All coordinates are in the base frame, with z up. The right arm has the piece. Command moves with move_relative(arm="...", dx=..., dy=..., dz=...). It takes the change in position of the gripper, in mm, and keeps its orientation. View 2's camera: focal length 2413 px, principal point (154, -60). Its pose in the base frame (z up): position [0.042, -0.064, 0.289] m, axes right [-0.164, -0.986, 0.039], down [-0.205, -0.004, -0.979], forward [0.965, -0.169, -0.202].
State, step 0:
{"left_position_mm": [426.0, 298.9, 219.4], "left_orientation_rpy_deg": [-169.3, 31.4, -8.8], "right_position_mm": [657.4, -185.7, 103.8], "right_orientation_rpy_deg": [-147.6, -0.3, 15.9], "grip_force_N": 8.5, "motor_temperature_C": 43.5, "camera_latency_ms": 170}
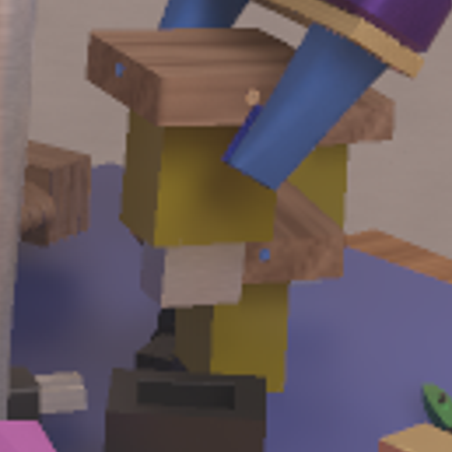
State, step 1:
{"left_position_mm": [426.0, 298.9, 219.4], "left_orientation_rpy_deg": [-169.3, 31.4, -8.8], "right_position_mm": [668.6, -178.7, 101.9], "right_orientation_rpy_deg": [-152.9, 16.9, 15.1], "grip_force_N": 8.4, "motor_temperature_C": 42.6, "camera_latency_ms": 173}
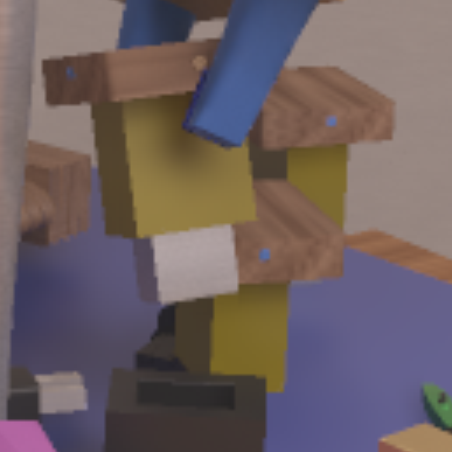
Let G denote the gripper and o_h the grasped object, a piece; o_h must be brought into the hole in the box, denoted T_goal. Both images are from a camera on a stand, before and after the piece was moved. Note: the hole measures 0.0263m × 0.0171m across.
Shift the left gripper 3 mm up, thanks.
move_relative(arm="left", dx=0.0, dy=0.0, dz=3.0)
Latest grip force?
8.4 N
